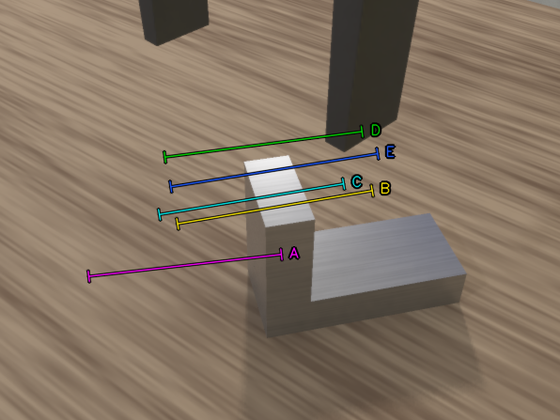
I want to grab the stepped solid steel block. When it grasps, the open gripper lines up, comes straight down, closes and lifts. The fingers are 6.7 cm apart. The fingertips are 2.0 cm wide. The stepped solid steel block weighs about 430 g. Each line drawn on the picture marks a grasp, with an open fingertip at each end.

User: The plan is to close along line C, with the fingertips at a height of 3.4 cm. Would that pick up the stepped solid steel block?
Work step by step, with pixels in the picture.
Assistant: Open fingertips: (159, 214) and (343, 183)
Way in: clear.
The fingers overlap it by 1.8 cm from their tips.
Width at the pads: 1.5 cm
Once gripped, the pads press on it head-on.
Weight: about 430 g
Center of mass: (328, 259), 2.3 cm horizontally from the middle of where it's gripped
The pads can hold that.
Answer: Yes
